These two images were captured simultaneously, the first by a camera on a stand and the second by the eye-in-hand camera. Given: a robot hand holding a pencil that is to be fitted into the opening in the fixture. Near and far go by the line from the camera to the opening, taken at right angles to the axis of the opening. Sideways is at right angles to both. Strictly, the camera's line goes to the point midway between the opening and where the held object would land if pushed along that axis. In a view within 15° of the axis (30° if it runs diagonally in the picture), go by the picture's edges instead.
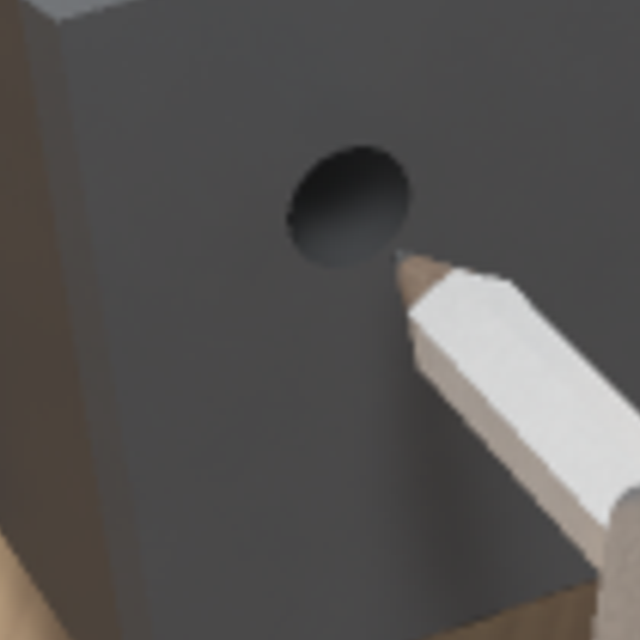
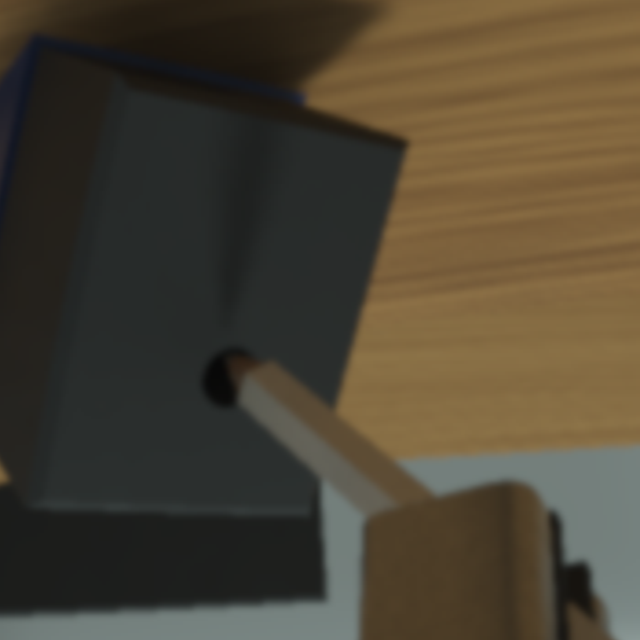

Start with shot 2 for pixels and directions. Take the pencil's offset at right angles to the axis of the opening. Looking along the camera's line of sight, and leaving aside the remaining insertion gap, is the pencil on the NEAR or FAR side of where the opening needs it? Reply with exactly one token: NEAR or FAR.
NEAR

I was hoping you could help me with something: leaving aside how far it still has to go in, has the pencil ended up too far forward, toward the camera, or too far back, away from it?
forward

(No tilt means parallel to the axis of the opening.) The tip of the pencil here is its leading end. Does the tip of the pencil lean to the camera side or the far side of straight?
It leans to the camera side, by 4°.

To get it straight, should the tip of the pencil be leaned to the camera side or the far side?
Lean it 4° to the far side.

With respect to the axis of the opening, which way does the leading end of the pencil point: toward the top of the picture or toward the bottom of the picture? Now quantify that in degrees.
up, 1 degree
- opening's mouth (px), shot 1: [349, 207]
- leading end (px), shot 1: [399, 256]
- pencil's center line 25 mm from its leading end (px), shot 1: [569, 438]
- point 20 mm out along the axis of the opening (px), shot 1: [498, 358]
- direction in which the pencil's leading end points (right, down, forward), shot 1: [-0.25, -0.33, 0.91]
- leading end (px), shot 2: [227, 356]
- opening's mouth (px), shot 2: [230, 378]
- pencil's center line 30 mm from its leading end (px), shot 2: [354, 465]
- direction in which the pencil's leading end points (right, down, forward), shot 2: [-0.58, -0.43, 0.69]
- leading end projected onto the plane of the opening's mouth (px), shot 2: [221, 352]
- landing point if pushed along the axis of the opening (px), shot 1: [386, 243]

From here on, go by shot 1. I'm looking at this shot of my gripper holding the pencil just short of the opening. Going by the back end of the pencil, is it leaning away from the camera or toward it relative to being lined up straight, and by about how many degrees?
Toward the camera, 4°

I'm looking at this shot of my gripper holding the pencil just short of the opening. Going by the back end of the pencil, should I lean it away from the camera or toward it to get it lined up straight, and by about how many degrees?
Away from the camera, 4°
